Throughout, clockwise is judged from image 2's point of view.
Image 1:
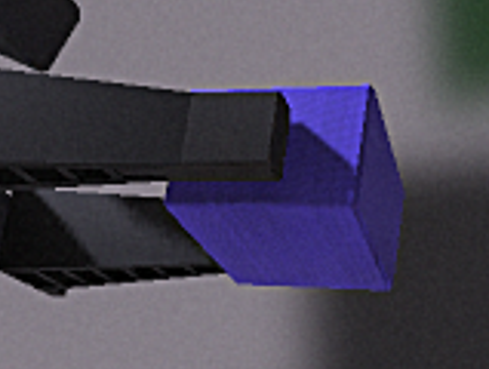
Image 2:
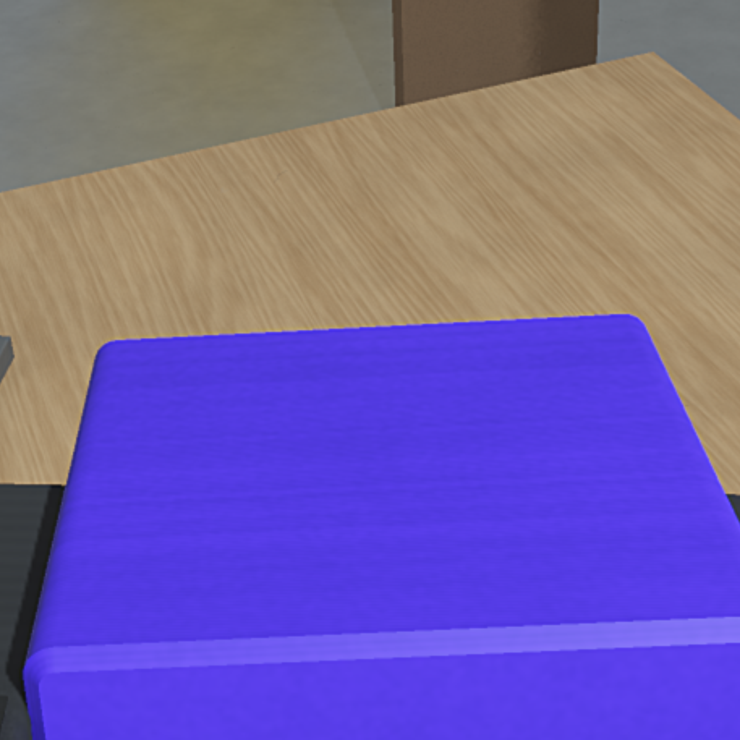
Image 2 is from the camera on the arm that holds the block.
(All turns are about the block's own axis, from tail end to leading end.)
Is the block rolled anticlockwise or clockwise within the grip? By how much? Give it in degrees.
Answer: anticlockwise, 4°
